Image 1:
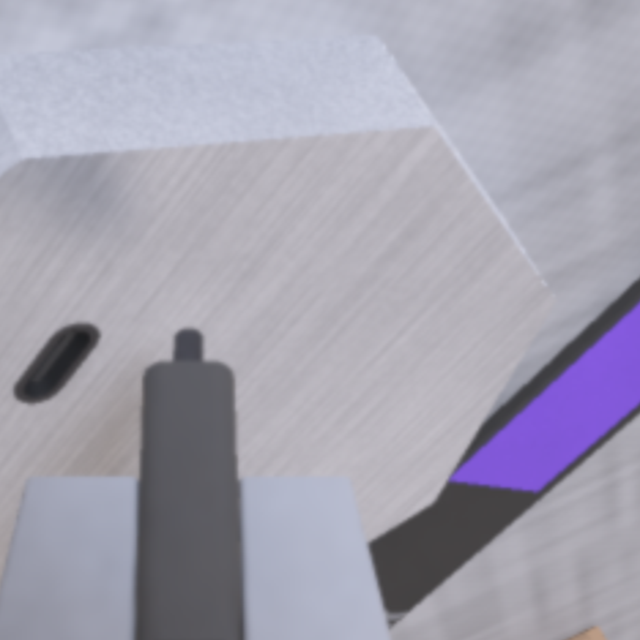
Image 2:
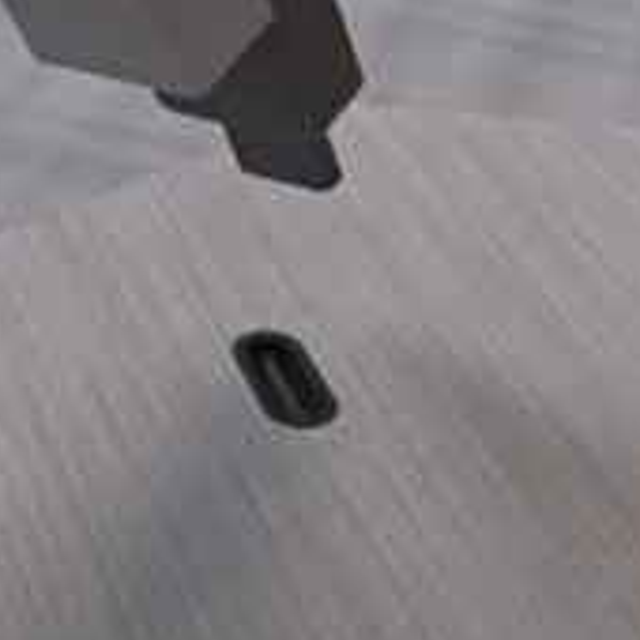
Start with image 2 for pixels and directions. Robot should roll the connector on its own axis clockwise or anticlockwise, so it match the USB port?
clockwise
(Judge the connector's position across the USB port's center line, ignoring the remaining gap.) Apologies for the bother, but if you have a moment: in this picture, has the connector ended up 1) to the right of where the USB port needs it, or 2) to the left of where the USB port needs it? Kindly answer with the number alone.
2
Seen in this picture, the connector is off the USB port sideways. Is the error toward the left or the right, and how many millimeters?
Toward the left, 0.9 mm
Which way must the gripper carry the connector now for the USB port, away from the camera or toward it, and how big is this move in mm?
Toward the camera, 11.1 mm.
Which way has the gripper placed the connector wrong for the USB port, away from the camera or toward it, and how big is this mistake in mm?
Away from the camera, 11.1 mm.
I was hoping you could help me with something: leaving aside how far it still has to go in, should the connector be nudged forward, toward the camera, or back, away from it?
forward
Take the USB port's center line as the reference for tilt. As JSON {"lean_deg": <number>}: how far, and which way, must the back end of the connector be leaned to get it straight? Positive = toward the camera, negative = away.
{"lean_deg": -12}
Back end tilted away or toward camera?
toward
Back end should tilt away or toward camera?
away
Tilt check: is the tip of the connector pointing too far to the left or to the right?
right
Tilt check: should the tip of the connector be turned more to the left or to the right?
left
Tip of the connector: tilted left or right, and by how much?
Right by 20°
